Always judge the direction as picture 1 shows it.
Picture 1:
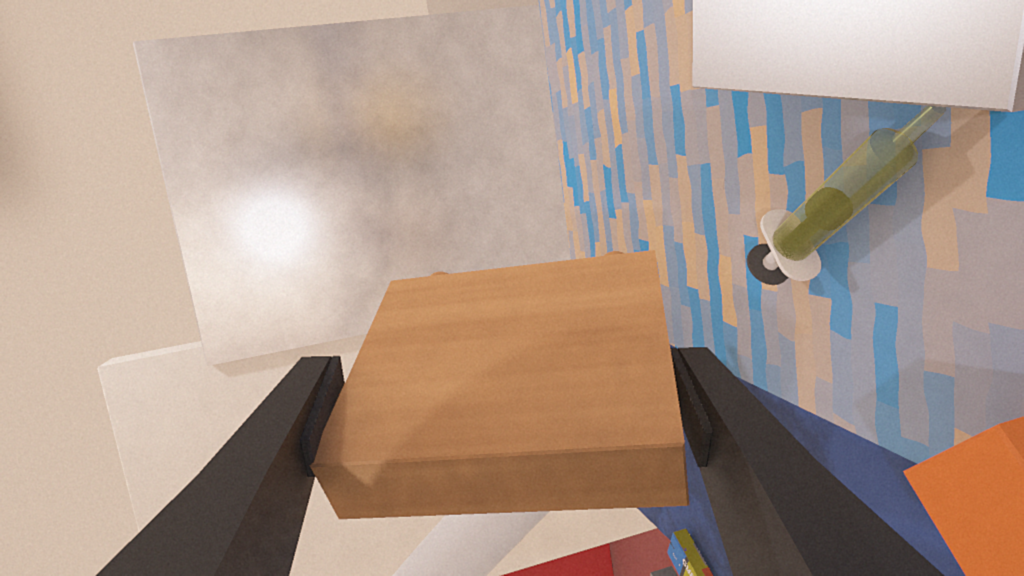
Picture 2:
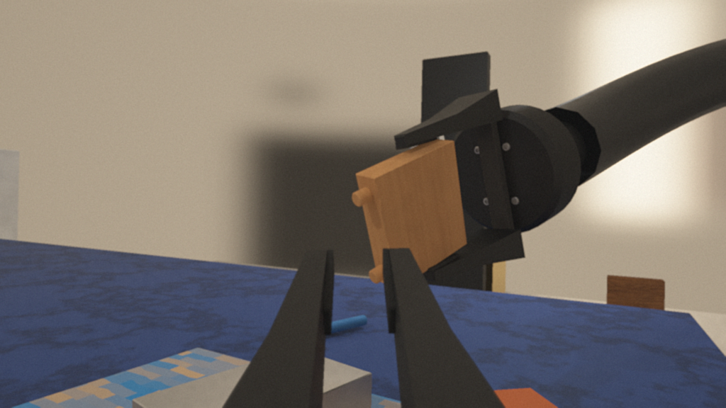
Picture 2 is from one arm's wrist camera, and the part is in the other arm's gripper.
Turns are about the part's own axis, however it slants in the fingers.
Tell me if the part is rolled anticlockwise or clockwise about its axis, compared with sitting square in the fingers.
Anticlockwise
